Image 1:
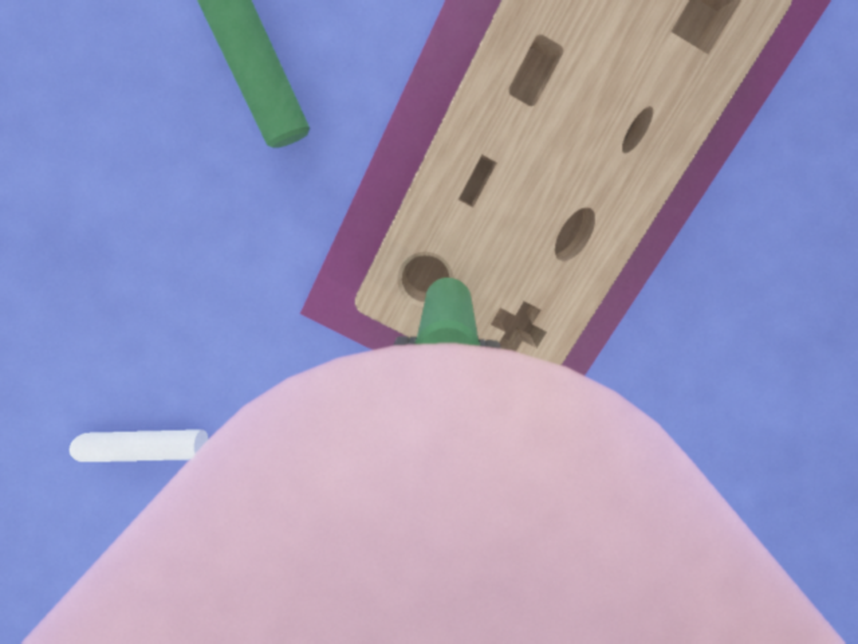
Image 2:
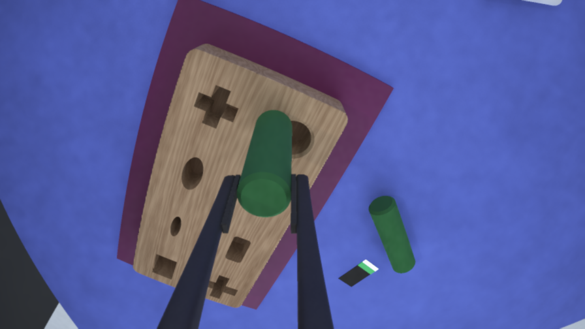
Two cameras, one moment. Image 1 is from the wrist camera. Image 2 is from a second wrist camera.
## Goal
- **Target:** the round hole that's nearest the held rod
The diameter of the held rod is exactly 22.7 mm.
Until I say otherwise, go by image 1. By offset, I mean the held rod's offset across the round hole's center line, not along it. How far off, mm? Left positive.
-11.2 mm
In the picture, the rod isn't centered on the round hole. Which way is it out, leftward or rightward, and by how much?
Rightward, 11.2 mm
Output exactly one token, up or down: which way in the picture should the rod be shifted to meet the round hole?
up
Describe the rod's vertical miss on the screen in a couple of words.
Too far down
